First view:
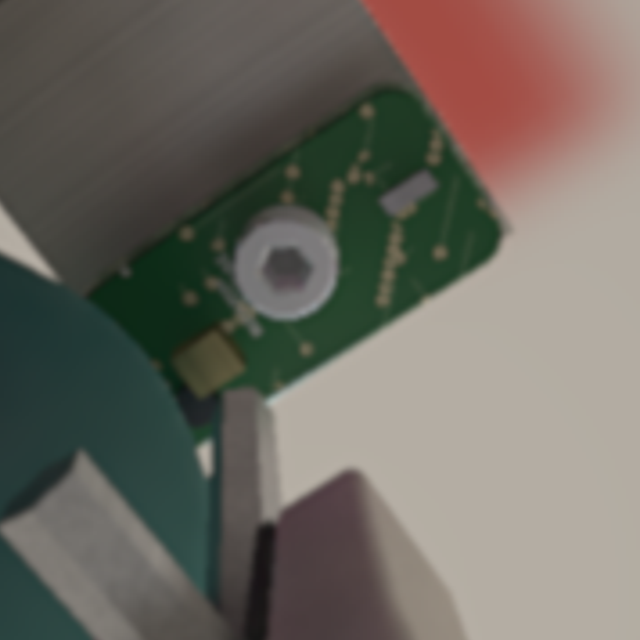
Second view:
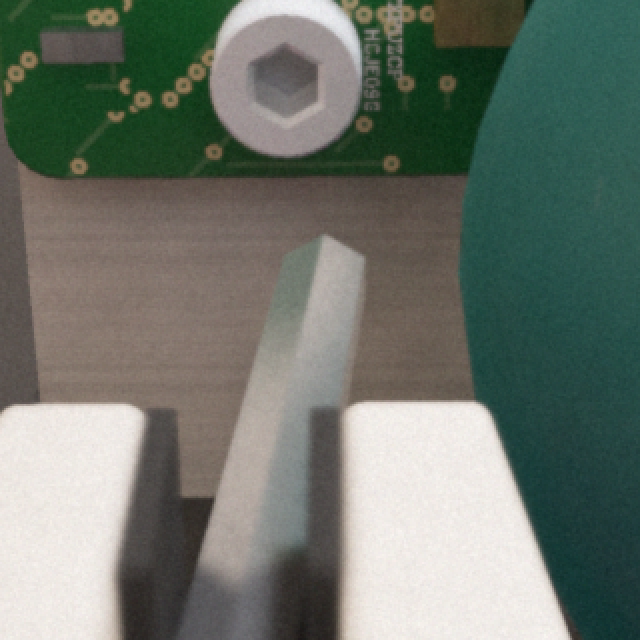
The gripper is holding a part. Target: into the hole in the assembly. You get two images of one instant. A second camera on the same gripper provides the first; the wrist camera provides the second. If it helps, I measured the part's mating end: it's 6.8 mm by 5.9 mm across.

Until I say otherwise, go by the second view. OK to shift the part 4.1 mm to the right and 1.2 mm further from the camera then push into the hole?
Not yet. That move goes the wrong way. Tilt the part's tail end 4° to the right, pivoting on its tip. Shift the part 4.1 mm to the left and 1.2 mm further from the camera. Then guide it straight in.

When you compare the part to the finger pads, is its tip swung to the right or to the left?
right
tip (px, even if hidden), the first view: (242,413)
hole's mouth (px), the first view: (284,268)
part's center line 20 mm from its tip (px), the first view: (244,484)
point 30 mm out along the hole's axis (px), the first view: (275,331)
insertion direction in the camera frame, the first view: [0.01, -0.49, 0.87]
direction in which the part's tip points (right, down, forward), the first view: [-0.06, -0.46, 0.88]
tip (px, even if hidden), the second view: (325,275)
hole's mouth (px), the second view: (286,86)
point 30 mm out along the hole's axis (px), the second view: (277,194)
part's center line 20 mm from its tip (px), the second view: (299,390)
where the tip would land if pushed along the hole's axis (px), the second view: (328,75)
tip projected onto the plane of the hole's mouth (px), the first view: (265,289)
